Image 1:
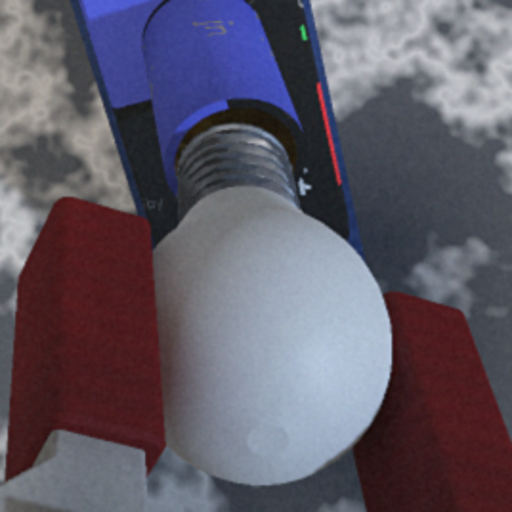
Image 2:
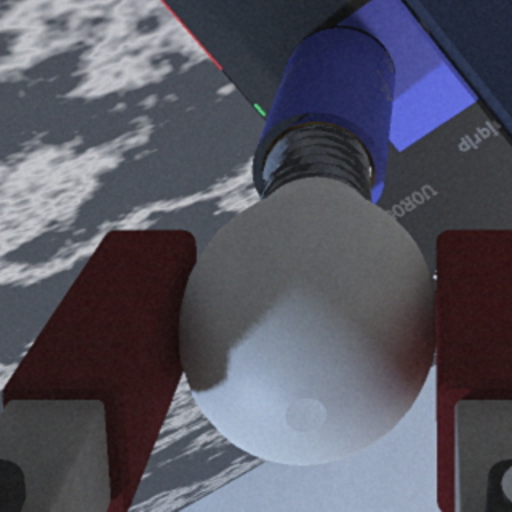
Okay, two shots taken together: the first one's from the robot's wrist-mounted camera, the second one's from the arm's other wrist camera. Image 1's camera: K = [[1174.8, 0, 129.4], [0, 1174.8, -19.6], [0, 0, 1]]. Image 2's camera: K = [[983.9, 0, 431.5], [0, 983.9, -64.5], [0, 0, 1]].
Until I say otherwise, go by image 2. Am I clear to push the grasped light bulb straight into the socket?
No. Swing the grasped light bulb's tail end 5° left, pivoting on its leading end. Move the grasped light bulb 0.9 mm to the far side. Then slide it straight in.
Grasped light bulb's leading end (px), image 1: [233, 169]
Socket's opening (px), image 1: [236, 160]
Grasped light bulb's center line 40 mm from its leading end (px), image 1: [264, 416]
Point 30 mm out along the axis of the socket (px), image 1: [285, 335]
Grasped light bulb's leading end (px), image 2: [318, 169]
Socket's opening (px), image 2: [318, 172]
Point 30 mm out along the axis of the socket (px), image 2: [282, 324]
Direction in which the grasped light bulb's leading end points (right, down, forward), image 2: [-0.09, -0.28, 0.96]
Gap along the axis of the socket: 0.8 mm
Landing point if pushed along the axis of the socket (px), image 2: [318, 166]
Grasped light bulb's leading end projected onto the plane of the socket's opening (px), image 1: [232, 166]
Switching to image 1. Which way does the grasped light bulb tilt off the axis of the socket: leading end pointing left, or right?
Right
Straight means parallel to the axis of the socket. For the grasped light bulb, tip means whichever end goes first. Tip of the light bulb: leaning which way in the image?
Right
